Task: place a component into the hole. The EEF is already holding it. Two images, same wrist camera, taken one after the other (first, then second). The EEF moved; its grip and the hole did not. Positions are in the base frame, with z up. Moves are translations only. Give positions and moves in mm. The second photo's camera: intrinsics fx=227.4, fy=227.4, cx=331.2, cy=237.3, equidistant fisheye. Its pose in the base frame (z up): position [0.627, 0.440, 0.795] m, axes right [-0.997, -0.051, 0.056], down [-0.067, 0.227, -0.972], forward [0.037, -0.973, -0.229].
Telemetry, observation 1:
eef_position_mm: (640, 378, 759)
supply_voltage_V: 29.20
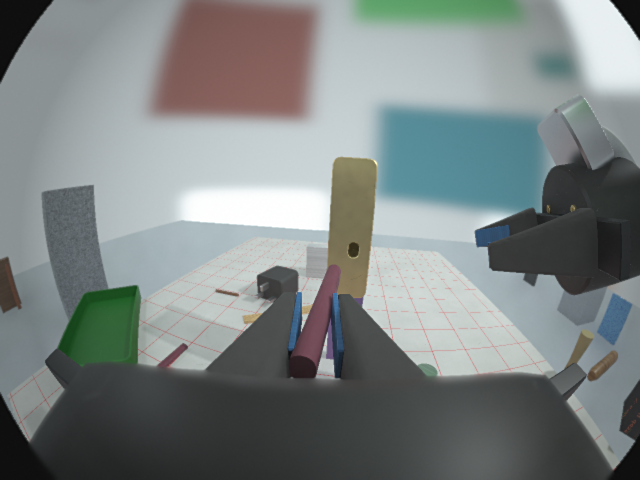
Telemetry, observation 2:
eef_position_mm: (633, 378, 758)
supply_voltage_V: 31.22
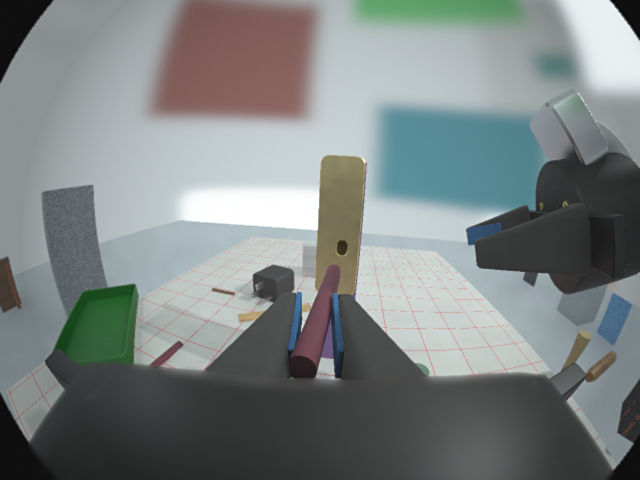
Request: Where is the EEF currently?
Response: (633, 378, 758)

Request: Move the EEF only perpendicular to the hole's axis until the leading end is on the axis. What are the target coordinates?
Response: (633, 378, 758)

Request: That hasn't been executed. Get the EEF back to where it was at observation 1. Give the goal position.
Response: (640, 378, 759)
